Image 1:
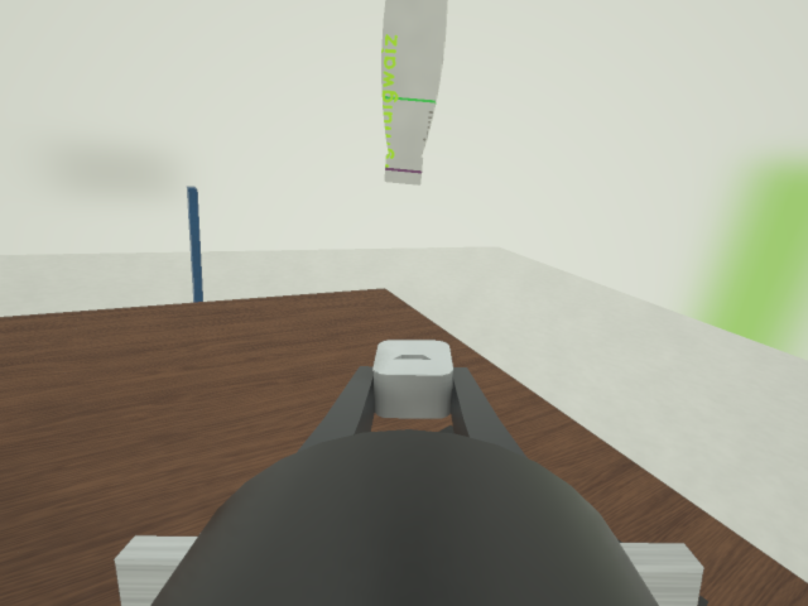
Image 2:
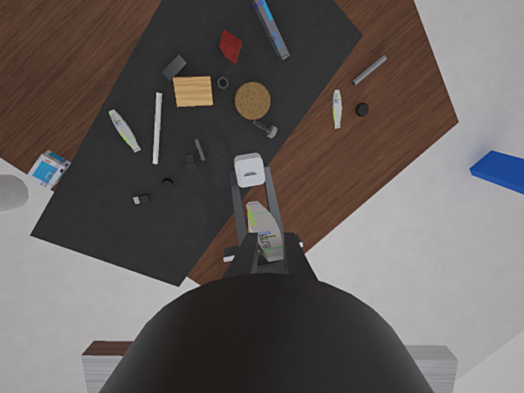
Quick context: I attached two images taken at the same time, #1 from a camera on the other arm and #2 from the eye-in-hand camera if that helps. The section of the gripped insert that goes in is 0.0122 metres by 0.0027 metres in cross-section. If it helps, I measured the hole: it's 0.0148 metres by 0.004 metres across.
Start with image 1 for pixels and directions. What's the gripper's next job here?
Swing the gripped insert's tail end 5° to the left, pivoting on its leading end. Turn it 5° anticlockwise, as seen from its tail end. Shift the gripped insert 4 mm to the right and 2 mm further from the camera. Then push it straight in.
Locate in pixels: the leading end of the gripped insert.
(402, 183)
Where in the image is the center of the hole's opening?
(412, 357)
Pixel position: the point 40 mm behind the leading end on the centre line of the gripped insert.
(413, 47)
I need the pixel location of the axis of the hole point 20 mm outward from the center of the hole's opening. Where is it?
(412, 308)
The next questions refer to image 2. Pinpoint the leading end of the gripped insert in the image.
(252, 203)
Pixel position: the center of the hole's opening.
(249, 173)
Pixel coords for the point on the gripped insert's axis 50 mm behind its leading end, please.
(265, 233)
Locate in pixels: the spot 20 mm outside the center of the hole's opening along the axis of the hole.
(251, 180)
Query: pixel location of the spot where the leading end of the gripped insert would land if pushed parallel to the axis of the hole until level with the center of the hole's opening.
(246, 176)
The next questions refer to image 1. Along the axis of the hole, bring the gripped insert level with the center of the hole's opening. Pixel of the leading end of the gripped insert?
(402, 359)
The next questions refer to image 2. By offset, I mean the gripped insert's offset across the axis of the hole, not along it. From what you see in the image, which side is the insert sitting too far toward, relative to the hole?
The left
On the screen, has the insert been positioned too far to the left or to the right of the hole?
It has been positioned too far to the left.
